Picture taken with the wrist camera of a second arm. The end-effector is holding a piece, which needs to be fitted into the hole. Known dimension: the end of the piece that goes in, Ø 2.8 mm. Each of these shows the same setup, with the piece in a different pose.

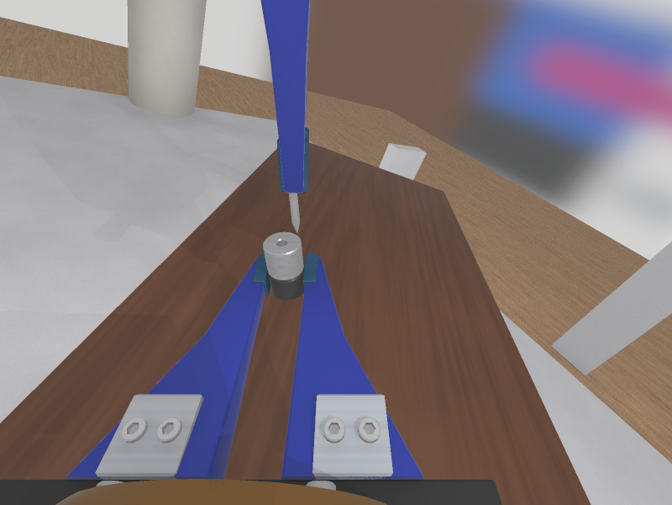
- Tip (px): [297, 232]
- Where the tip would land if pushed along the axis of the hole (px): [297, 235]
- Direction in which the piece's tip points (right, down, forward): [0.01, 0.82, 0.57]

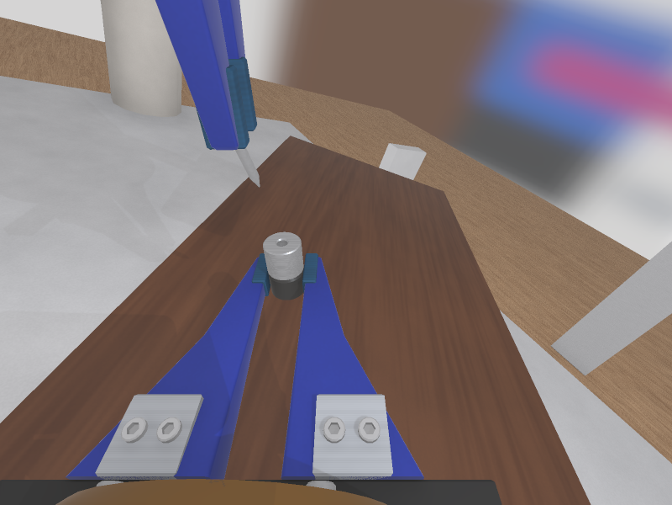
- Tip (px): [259, 186]
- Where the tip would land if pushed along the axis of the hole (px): [269, 244]
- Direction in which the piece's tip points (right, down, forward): [0.13, 0.53, 0.84]

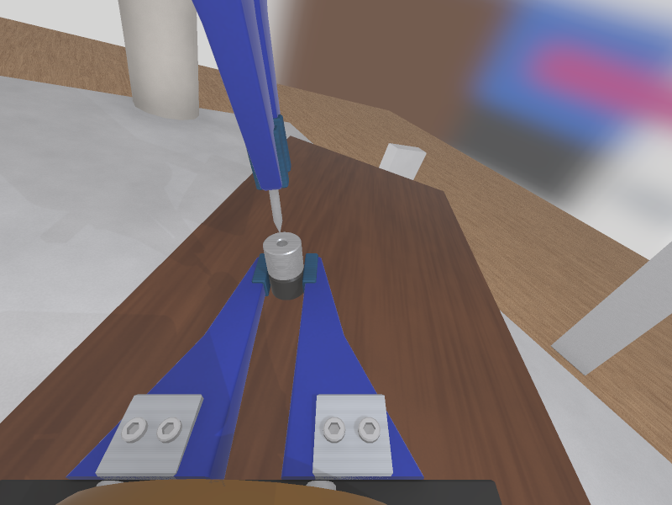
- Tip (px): [279, 231]
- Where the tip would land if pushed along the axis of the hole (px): [282, 247]
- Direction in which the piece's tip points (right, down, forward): [0.01, 0.80, 0.59]

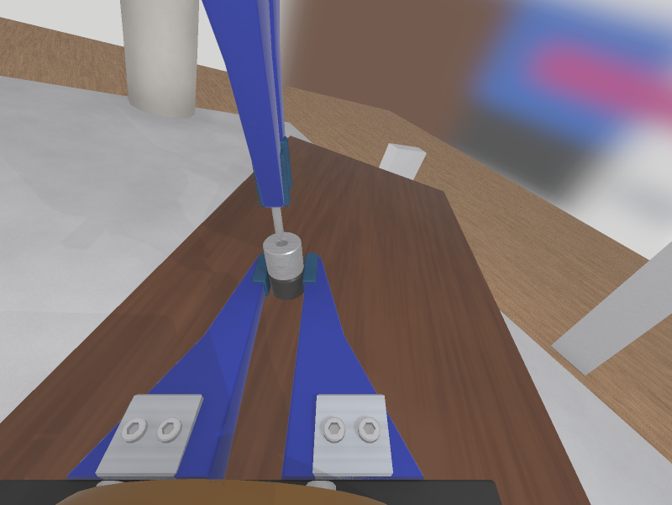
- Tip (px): [281, 242]
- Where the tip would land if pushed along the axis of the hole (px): [281, 242]
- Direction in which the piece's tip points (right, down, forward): [0.00, 0.78, 0.63]

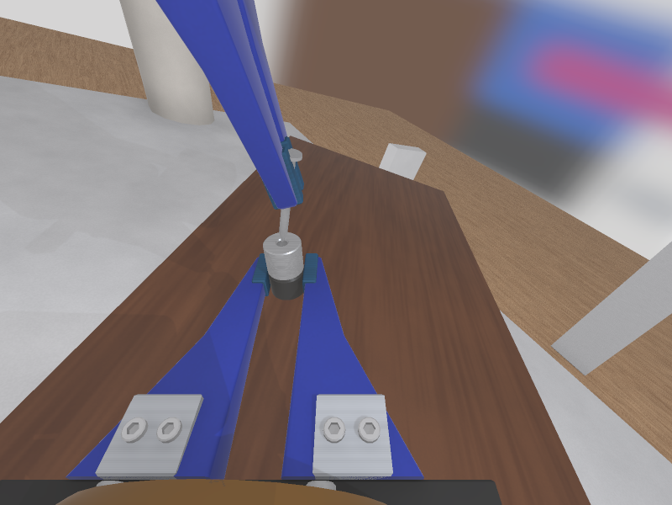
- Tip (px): [282, 241]
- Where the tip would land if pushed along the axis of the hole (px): [282, 245]
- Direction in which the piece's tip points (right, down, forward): [-0.20, 0.74, 0.64]
